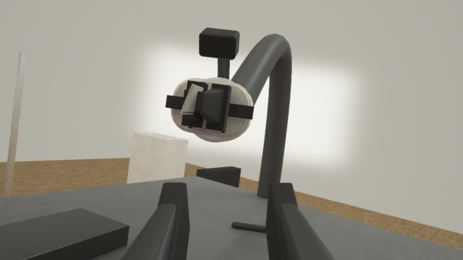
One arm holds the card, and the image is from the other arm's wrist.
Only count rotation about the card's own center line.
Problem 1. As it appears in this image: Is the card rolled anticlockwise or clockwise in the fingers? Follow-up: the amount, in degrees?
clockwise, 15°
